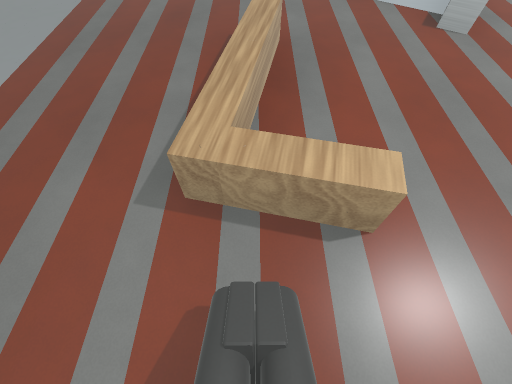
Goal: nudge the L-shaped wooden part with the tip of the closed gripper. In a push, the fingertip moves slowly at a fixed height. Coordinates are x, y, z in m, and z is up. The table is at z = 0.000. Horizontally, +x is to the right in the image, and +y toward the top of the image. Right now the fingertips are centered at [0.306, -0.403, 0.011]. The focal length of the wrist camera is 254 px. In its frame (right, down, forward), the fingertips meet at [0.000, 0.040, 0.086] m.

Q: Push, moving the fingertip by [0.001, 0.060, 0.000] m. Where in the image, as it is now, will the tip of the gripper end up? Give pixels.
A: [257, 171]

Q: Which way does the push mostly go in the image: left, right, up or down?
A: up

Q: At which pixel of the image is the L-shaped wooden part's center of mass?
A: [257, 99]

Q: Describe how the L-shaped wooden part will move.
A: It slides along with almost no turn.

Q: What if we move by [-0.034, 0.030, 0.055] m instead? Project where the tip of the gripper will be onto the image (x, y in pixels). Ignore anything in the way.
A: [101, 122]
